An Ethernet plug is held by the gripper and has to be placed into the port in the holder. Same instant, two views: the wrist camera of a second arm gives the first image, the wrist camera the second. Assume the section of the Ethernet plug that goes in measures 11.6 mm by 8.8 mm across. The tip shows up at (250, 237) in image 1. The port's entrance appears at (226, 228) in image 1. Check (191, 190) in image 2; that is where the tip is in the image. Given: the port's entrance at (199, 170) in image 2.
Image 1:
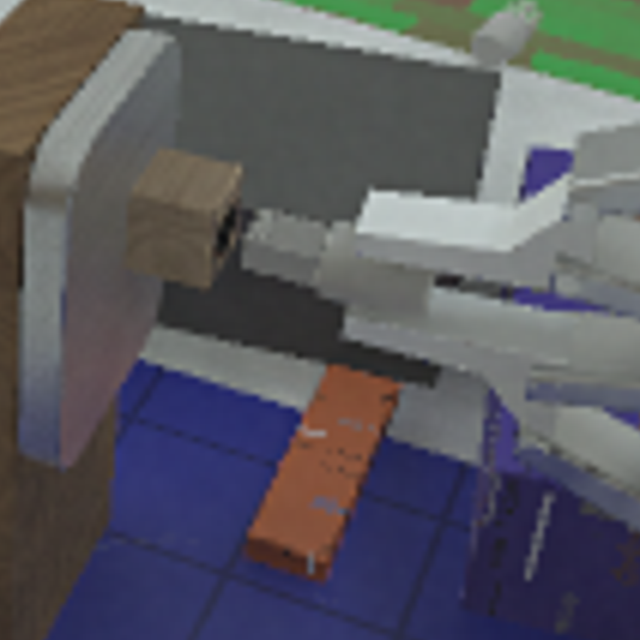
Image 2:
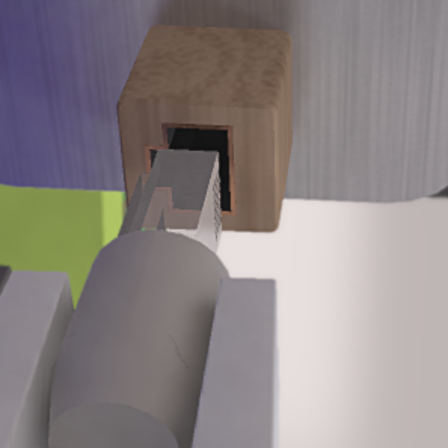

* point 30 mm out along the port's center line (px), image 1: (380, 267)
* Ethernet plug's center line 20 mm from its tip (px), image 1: (352, 264)
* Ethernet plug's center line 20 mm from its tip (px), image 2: (152, 322)
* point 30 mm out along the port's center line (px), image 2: (144, 370)
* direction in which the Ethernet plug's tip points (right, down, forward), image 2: [0.04, -0.48, 0.88]
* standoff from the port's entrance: 5.0 mm
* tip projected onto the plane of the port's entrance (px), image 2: (198, 163)
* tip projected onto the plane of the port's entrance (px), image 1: (224, 231)

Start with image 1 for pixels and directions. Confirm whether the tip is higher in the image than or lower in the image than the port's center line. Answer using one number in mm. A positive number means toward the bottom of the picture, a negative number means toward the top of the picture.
0.6

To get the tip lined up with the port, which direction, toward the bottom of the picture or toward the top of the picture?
up
